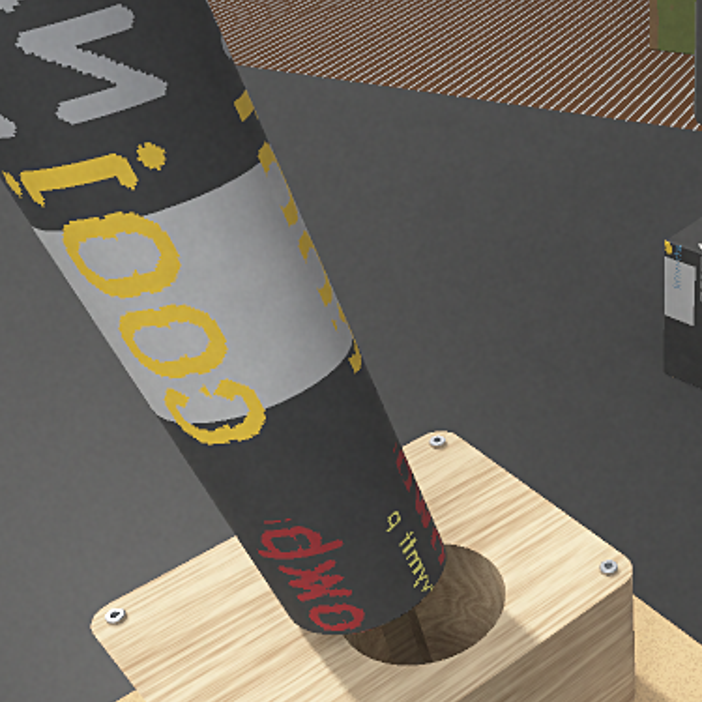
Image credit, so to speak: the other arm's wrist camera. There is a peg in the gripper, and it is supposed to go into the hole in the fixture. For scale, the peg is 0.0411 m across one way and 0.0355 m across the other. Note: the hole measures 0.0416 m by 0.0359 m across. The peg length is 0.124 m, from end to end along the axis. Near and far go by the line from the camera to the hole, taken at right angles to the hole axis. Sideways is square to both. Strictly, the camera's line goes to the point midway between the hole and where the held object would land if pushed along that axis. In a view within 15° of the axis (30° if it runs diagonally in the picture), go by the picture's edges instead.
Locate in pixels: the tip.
(368, 579)
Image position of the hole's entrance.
(422, 600)
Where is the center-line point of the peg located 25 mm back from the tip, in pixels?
(316, 483)
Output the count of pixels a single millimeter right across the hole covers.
4.7
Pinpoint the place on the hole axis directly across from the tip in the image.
(418, 588)
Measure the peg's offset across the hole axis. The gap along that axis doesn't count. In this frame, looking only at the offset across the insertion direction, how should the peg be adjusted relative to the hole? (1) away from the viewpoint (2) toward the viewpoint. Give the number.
2
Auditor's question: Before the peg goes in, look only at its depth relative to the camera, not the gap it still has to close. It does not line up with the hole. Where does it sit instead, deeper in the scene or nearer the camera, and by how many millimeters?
Deeper in the scene, 7 mm
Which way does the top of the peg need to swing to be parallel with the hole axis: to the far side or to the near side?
Near side
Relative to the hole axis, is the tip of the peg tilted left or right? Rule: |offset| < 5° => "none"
Right
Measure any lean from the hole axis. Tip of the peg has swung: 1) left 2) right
2
